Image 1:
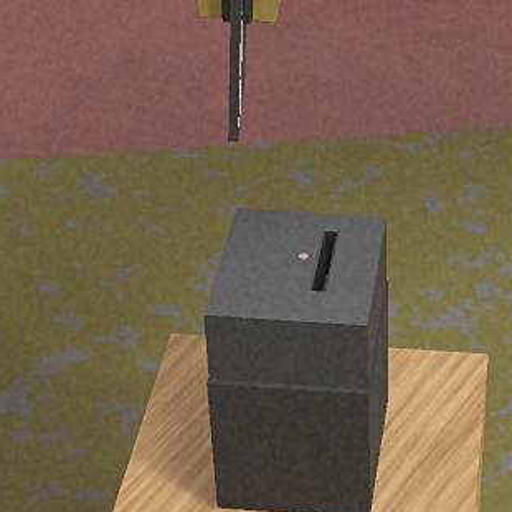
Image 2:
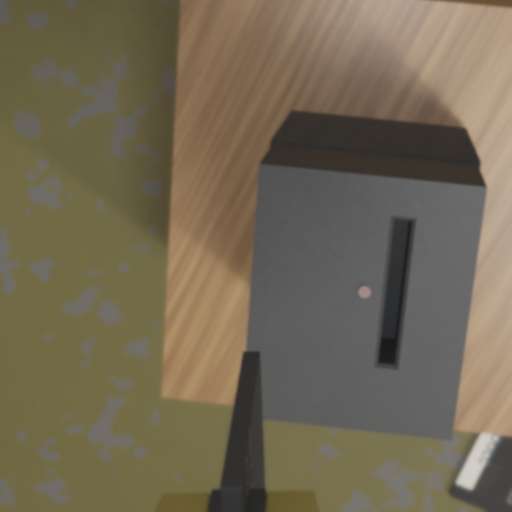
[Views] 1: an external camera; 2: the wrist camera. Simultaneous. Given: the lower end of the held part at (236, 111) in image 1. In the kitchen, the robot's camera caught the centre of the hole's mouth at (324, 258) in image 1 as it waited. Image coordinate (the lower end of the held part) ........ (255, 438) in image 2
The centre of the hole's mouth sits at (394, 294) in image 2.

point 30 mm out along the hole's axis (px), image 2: (394, 365)
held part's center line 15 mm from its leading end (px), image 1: (238, 46)
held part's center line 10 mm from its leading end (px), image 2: (250, 479)
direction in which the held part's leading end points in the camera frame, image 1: [-0.10, 0.72, 0.68]
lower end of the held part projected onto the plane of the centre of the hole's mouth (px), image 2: (288, 326)

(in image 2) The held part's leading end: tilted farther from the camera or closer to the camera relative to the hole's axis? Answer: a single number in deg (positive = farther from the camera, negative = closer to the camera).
-1
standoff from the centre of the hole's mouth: 41 mm

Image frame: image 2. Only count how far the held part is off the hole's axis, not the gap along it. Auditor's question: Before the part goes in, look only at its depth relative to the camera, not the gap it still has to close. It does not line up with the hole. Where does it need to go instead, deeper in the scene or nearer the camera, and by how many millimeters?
Nearer the camera, 8 mm

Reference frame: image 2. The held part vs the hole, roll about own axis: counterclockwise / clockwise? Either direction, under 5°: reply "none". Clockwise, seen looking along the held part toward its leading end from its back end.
counterclockwise

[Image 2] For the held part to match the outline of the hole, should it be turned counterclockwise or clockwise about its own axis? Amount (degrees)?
6° clockwise
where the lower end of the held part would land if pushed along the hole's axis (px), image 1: (246, 272)
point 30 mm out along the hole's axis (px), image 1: (321, 142)

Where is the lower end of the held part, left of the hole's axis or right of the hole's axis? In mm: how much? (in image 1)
18 mm left

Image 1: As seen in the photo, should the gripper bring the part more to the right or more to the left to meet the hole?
It should bring it more to the right.
